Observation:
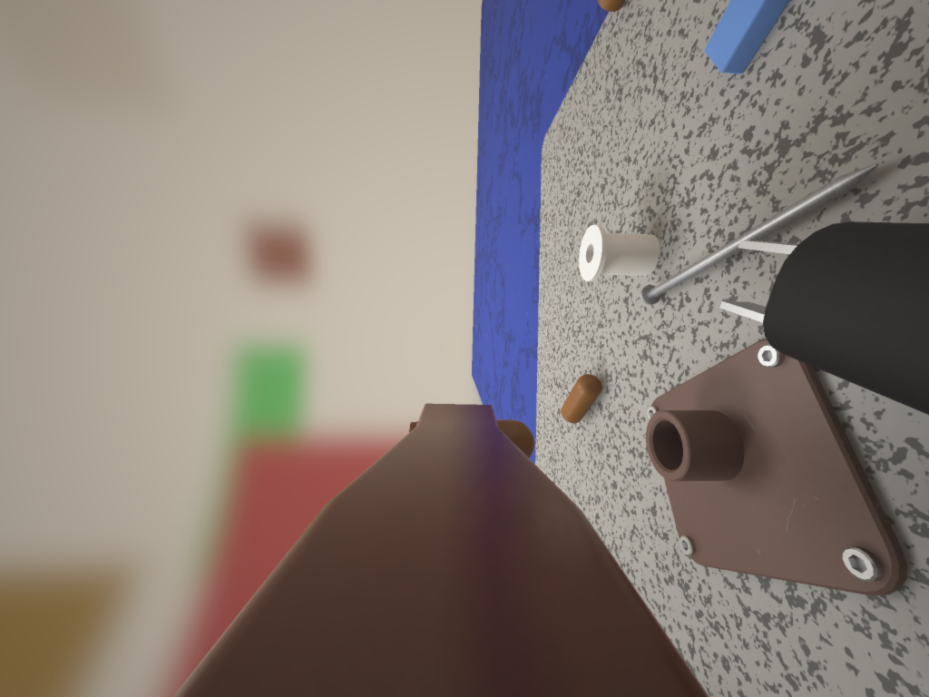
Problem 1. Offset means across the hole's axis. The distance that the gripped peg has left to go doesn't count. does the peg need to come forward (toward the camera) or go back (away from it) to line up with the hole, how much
forward, 2 mm
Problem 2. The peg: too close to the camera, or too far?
Too far
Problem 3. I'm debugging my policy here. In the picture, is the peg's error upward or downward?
Upward
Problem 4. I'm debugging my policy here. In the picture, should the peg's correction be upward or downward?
Downward
